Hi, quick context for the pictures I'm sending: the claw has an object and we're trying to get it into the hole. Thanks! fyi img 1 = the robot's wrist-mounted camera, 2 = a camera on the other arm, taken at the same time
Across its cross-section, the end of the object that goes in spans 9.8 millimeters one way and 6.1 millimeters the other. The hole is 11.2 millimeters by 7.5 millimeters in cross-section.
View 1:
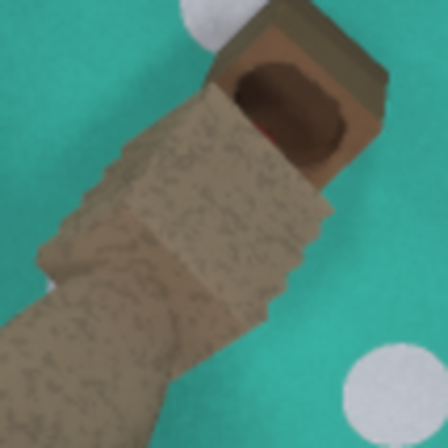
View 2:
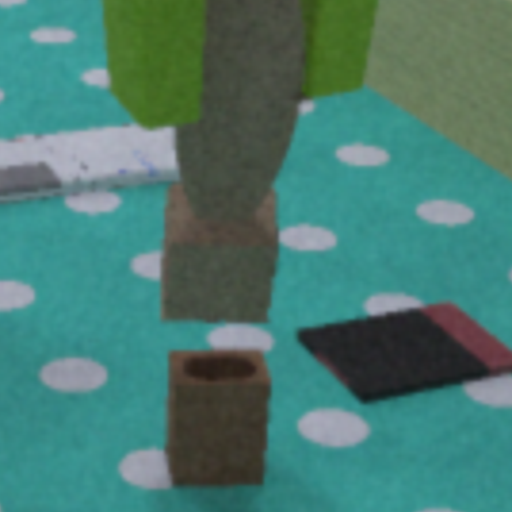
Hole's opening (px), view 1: (289, 116)
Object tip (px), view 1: (257, 138)
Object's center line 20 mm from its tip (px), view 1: (158, 276)
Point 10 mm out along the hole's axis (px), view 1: (279, 149)
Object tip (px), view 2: (210, 315)
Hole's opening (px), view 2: (219, 366)
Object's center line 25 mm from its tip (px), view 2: (224, 203)
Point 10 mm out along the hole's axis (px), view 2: (222, 307)
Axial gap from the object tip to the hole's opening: 9 mm
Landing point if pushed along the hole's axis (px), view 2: (207, 369)
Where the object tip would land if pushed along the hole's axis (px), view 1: (267, 109)
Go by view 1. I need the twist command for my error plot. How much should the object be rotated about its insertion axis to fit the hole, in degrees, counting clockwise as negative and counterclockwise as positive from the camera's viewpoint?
5°
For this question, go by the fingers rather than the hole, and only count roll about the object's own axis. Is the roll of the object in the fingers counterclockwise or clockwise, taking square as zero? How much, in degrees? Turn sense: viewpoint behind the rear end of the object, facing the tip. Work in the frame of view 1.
22° clockwise
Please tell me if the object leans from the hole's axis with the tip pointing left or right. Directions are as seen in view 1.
Right
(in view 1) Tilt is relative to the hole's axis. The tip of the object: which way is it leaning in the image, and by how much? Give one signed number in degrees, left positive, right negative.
-12°
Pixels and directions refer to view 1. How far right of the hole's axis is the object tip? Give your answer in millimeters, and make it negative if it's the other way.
-2
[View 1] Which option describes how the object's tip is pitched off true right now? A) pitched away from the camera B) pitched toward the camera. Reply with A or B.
B
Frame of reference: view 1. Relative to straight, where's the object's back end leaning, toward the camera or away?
It's leaning away from the camera.
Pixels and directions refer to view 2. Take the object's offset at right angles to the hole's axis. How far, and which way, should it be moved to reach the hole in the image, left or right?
2 mm right
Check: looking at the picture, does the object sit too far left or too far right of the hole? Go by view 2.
Too far left
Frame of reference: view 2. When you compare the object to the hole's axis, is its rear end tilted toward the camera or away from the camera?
Toward
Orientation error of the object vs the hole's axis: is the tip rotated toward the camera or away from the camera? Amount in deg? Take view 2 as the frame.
24° away
